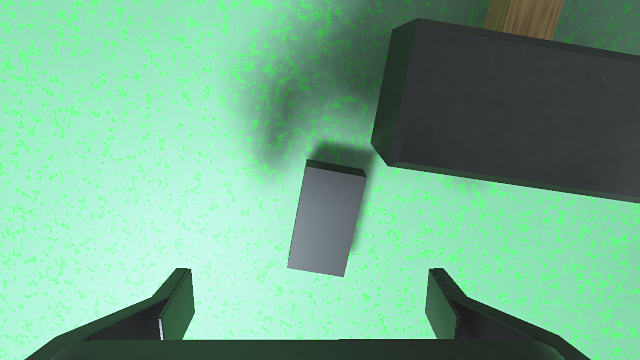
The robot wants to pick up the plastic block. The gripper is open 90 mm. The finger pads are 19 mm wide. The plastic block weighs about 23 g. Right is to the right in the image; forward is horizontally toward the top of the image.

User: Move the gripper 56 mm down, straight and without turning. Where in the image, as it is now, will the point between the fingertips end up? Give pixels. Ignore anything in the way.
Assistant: (311, 232)

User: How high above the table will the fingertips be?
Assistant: 8 mm

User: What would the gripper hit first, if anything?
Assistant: Nothing

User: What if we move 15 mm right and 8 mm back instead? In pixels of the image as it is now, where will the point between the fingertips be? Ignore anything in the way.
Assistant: (348, 307)

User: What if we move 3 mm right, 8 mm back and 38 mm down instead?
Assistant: (317, 263)

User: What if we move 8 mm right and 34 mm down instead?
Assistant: (327, 251)

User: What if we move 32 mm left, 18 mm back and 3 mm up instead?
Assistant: (229, 335)

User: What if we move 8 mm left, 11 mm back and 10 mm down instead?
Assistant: (292, 300)

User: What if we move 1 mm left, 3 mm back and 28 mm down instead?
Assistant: (309, 263)

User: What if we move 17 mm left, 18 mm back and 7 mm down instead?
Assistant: (270, 319)

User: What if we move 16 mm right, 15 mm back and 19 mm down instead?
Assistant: (346, 298)
